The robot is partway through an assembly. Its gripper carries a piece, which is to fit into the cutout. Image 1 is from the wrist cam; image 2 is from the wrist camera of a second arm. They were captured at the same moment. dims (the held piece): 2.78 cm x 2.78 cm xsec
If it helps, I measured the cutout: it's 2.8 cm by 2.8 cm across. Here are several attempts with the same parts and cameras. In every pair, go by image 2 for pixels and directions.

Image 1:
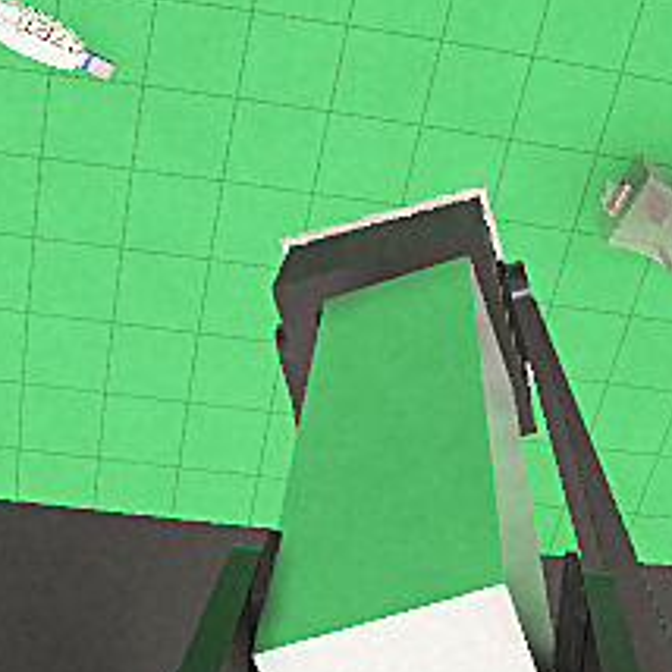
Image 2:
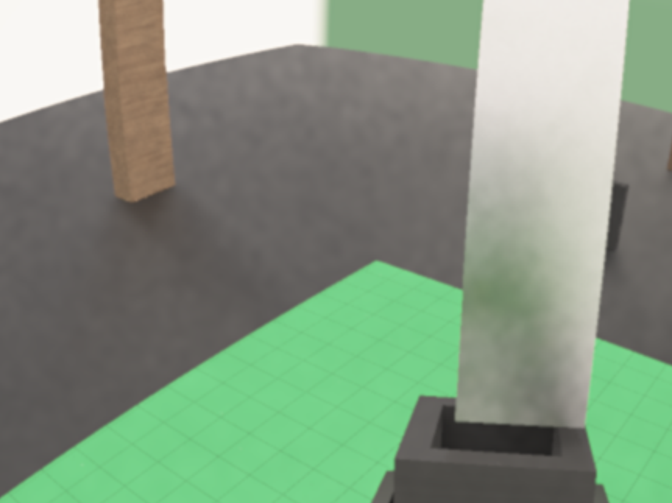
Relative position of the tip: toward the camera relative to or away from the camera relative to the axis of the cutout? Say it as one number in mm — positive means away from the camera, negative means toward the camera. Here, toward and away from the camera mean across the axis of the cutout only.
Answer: 4.1

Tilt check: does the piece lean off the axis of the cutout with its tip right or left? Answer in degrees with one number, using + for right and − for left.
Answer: -1

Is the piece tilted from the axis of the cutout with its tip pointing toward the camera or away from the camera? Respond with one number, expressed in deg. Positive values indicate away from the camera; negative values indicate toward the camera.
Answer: 2

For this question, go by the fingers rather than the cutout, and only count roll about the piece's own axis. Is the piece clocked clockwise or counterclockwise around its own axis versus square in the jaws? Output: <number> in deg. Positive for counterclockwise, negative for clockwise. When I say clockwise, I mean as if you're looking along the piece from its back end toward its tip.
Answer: 22
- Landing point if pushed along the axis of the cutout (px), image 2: (515, 424)

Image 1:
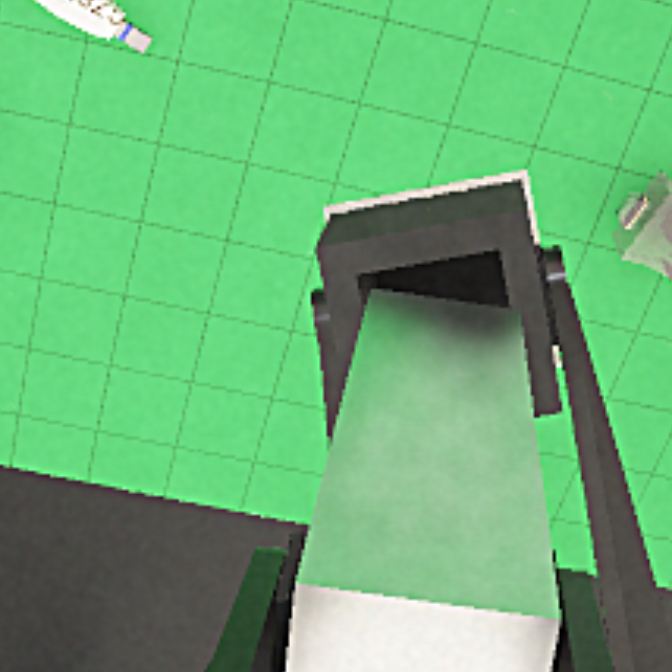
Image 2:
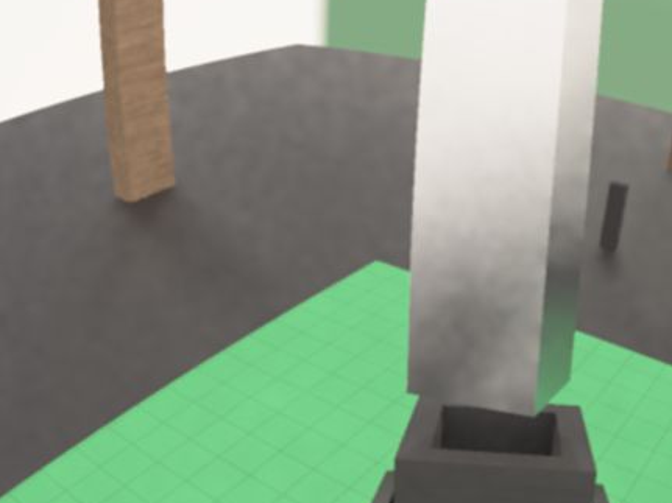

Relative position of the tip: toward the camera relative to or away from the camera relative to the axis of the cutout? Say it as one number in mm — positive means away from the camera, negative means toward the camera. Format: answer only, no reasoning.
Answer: -4.1

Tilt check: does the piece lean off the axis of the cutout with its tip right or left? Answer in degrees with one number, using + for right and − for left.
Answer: 0

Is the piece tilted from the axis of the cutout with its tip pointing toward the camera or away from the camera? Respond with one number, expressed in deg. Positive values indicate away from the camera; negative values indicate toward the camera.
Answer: 0

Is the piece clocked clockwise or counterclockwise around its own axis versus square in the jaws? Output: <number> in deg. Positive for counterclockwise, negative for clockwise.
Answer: -4
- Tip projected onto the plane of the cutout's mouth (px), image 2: (489, 435)
